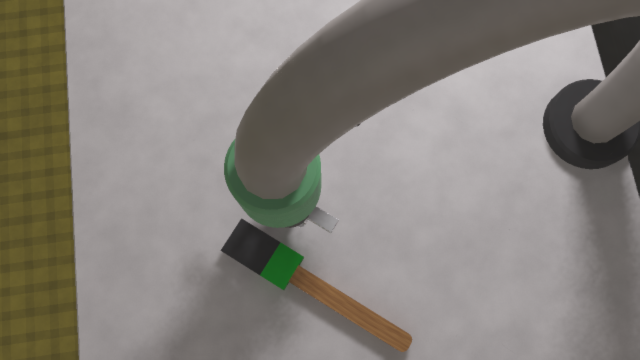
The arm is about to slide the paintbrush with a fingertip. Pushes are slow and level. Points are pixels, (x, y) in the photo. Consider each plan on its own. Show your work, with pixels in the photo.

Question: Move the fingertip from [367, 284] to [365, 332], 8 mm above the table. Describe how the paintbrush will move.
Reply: Center of mass: [303, 279]
Looking along the push, its line passes 61 mm left of the center of mass.
Pushing on the left turns it clockwise.
Answer: It slides, and turns clockwise by about 15° (seen from above).

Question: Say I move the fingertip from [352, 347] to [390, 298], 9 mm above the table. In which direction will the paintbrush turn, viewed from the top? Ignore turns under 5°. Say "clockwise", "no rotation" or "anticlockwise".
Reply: Center of mass: [303, 279]
Looking along the push, its line passes 74 mm right of the center of mass.
Pushing on the right turns it counterclockwise.
Answer: anticlockwise

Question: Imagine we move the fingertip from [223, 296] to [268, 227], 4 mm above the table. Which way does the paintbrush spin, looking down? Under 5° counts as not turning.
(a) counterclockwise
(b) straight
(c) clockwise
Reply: Center of mass: [303, 279]
Looking along the push, its line passes 56 mm left of the center of mass.
Pushing on the left turns it clockwise.
Answer: c
